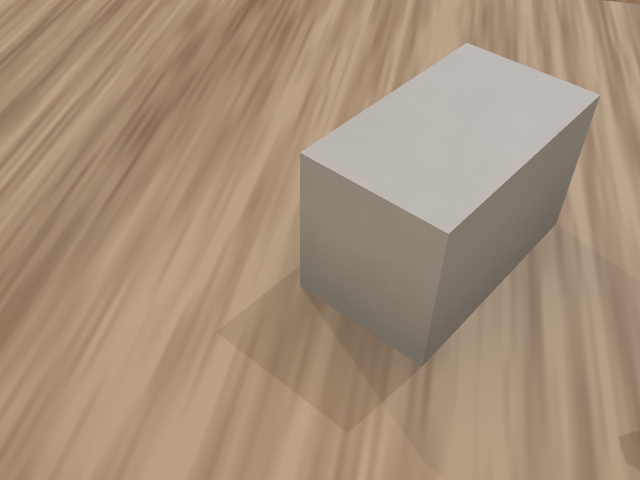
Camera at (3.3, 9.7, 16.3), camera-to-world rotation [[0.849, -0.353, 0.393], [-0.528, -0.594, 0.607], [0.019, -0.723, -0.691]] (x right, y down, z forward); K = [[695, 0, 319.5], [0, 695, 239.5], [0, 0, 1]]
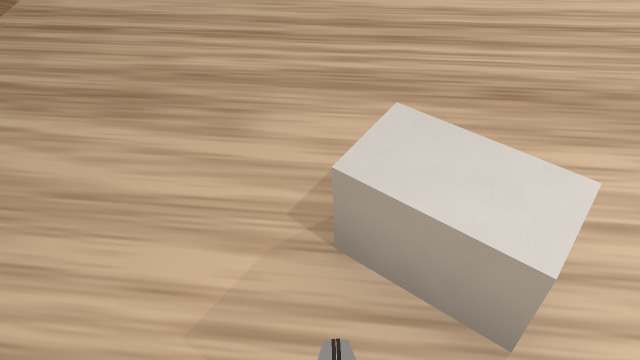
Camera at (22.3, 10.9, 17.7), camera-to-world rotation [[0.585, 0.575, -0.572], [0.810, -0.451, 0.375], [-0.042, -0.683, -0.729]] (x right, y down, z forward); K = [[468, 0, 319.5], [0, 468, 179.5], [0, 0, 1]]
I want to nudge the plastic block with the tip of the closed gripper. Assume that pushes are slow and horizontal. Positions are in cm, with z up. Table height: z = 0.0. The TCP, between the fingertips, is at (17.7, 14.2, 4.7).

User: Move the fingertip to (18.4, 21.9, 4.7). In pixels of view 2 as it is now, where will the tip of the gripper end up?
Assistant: (532, 229)

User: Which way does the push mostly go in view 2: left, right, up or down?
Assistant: right

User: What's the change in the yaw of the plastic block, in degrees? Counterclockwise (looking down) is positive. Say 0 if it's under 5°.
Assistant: 23
